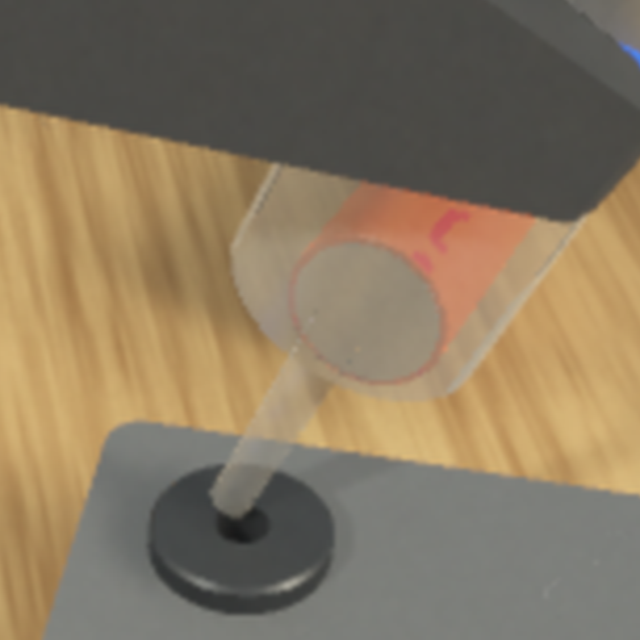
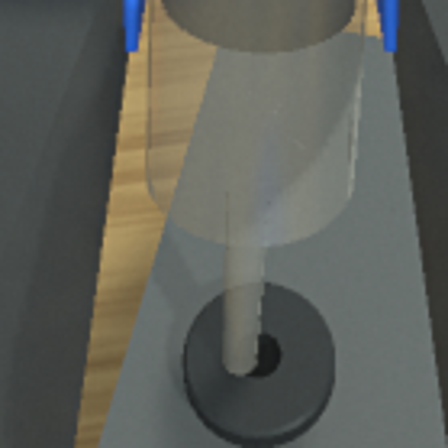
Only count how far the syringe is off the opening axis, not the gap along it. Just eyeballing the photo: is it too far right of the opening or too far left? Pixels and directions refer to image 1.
It's too far left.
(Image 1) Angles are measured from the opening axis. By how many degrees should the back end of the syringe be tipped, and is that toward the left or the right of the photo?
19°, toward the left.
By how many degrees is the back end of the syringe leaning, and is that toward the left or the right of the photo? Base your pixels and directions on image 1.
19°, toward the right.
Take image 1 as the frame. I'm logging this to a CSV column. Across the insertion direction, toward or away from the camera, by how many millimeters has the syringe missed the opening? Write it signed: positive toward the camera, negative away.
-2
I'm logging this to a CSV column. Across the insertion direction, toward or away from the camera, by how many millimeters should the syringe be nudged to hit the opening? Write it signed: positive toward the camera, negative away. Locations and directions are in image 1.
2
